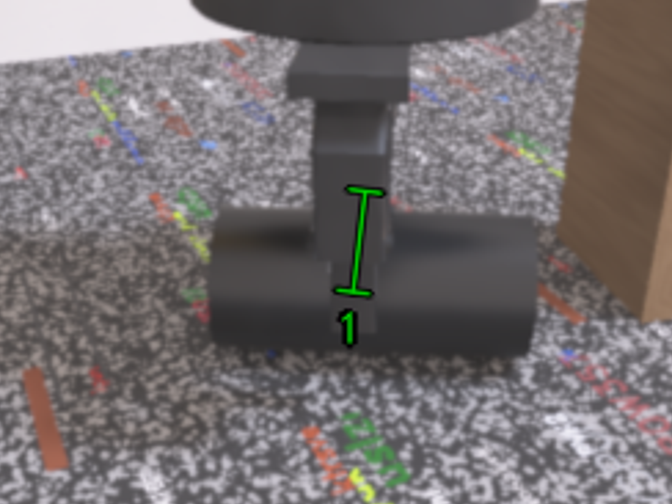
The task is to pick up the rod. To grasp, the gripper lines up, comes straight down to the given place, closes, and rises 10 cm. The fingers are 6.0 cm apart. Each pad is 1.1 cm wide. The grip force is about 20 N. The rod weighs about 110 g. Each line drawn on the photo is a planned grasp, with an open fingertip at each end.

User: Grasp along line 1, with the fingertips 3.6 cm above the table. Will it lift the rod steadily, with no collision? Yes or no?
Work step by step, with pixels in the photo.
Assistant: Open fingertips: [353, 292] and [365, 191]
Way in: clear.
The fingers overlap it by 0.5 cm from their tips.
They meet a corner or a slope.
That's too steep for friction to hold.
Answer: No
